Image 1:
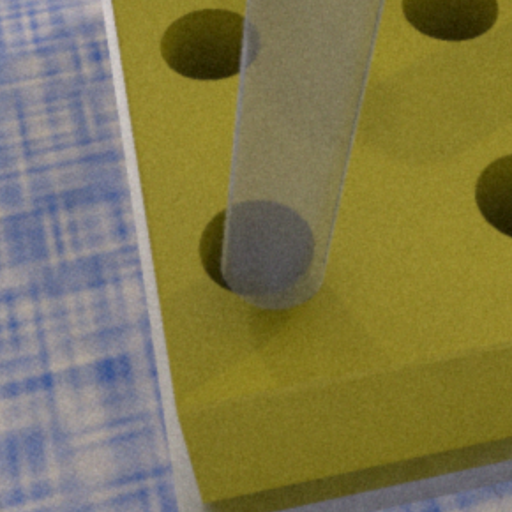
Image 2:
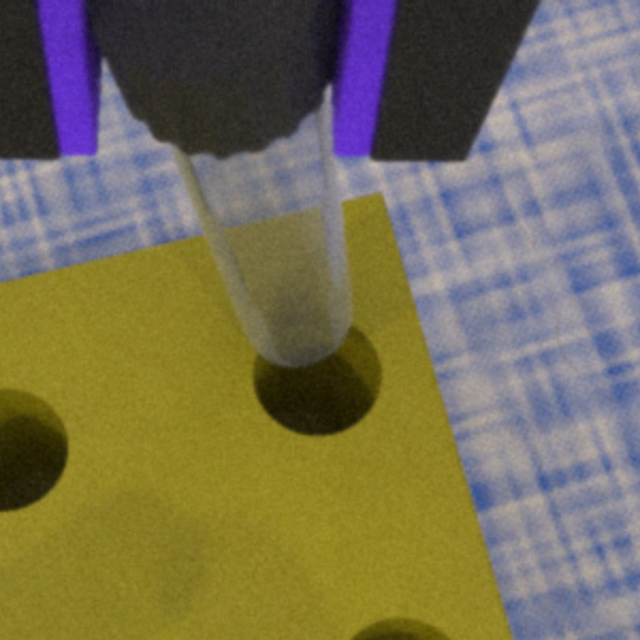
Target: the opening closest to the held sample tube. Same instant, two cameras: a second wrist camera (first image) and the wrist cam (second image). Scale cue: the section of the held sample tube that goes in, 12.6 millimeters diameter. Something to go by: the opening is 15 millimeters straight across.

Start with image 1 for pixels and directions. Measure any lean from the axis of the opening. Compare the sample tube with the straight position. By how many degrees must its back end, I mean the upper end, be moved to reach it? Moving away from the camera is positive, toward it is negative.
-6.7°
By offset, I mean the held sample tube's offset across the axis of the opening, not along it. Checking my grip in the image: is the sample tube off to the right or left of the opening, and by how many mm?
Right, 1.6 mm
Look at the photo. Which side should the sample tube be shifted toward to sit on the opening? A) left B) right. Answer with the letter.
A
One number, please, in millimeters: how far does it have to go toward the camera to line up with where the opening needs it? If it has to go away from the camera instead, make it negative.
-6.2 mm
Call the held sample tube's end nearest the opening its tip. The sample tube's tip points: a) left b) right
a
